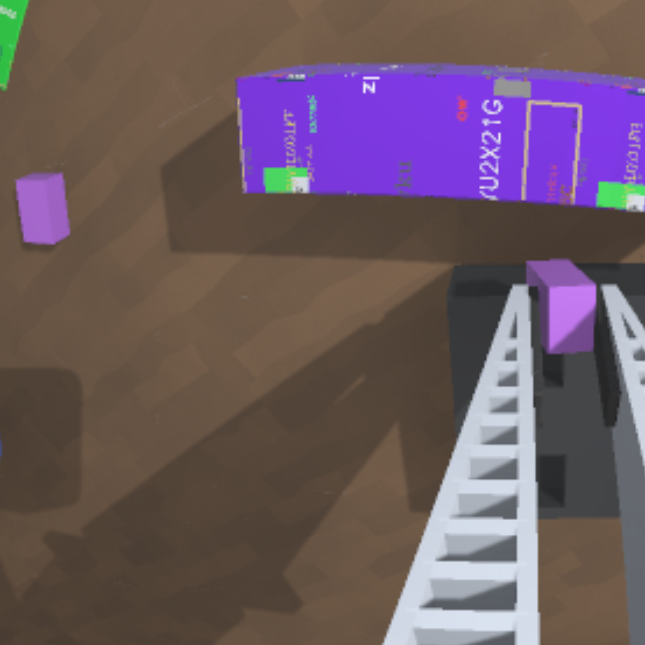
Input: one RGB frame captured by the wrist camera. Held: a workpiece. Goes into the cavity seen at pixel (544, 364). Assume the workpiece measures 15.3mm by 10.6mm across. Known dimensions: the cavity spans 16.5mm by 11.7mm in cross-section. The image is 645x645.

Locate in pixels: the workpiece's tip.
[547, 289]
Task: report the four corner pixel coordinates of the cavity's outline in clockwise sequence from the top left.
[524, 339], [565, 338], [563, 388], [524, 388]
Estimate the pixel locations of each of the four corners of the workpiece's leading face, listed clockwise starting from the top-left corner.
[526, 261], [567, 259], [566, 316], [526, 319]
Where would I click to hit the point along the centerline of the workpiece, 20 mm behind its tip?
[567, 314]
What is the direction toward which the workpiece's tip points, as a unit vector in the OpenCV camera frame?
[-0.10, -0.35, 0.93]
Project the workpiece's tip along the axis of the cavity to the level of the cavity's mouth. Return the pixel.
[545, 273]
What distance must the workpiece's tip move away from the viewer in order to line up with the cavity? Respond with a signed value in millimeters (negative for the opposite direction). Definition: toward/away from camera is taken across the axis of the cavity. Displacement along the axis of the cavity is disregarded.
27.8
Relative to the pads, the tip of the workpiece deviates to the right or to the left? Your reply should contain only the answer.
Left
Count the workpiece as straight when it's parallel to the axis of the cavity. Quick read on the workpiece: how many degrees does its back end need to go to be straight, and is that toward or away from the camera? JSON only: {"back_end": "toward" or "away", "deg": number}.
{"back_end": "away", "deg": 5.6}
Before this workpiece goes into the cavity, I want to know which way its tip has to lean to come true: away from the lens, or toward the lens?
Toward the lens
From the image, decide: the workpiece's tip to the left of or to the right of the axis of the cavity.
Right
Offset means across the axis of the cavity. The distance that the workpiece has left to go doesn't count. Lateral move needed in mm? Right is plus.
-2.5 mm
